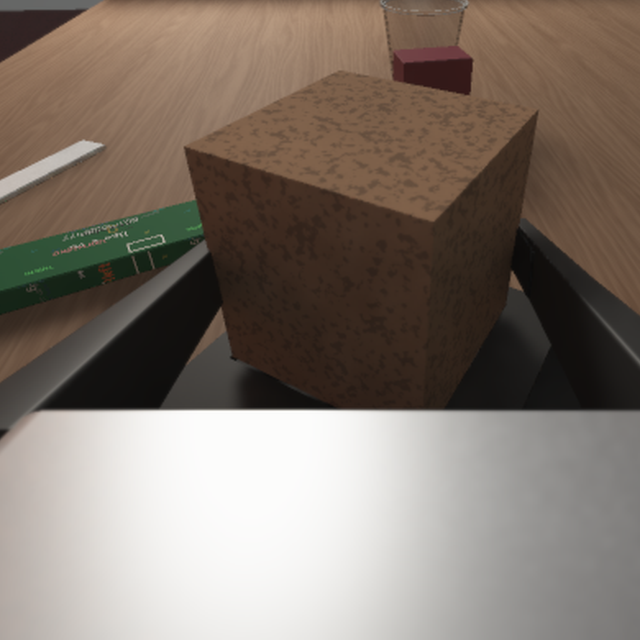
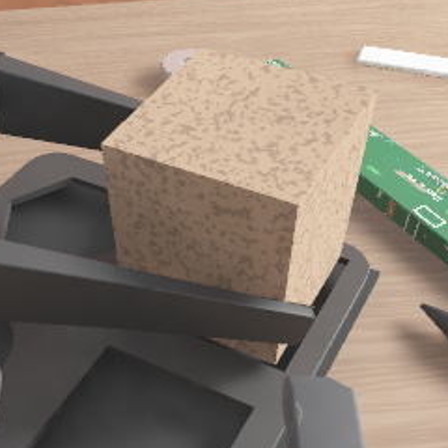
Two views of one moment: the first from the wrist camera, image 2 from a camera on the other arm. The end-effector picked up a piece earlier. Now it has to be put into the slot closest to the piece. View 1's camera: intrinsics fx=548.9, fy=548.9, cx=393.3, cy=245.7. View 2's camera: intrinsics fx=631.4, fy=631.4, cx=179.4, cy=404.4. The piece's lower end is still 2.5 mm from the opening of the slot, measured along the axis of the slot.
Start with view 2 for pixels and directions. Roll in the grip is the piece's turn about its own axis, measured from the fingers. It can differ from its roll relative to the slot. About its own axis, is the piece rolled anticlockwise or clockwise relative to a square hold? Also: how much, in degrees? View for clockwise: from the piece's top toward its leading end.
clockwise, 29.3 degrees
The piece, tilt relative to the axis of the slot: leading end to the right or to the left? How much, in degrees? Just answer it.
right, 0.2 degrees
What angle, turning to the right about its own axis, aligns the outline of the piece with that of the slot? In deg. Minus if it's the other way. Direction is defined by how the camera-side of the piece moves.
0.0
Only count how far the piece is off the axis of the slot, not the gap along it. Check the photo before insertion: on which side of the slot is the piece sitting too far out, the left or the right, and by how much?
The left, 3 mm
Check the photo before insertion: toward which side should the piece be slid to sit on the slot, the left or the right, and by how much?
The right, 3 mm
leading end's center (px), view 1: [377, 329]
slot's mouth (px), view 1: [375, 329]
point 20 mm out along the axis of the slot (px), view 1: [374, 277]
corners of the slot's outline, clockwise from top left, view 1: [228, 357], [346, 249], [506, 303], [419, 450]
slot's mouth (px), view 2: [242, 284]
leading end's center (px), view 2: [235, 280]
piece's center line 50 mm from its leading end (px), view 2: [241, 158]
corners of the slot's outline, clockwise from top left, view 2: [207, 212], [350, 259], [284, 372], [128, 309]
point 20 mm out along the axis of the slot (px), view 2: [244, 241]
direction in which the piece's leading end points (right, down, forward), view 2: [0.03, 0.57, 0.82]
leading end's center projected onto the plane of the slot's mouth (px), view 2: [234, 285]
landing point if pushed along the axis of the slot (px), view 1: [377, 335]
